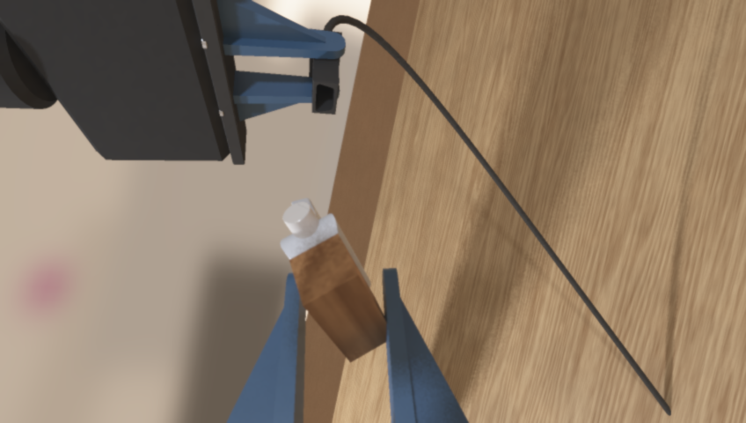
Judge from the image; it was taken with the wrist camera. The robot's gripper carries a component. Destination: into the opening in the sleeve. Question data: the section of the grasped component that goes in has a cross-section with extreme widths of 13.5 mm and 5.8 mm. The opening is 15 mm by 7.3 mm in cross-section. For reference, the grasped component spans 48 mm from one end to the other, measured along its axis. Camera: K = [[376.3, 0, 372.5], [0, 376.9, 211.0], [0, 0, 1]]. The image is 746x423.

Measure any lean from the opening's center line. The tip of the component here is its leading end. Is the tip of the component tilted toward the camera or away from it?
away
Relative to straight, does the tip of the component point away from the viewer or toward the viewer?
away
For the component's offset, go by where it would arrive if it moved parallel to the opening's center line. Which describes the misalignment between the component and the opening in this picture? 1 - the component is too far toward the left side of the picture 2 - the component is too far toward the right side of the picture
1
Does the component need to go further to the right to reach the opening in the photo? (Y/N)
Y
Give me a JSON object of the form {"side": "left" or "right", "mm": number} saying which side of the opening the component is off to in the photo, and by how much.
{"side": "left", "mm": 6}
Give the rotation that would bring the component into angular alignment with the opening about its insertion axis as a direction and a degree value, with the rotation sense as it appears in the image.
clockwise 24 deg
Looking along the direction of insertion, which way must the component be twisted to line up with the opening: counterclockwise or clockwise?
clockwise
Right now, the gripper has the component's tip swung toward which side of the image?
Left
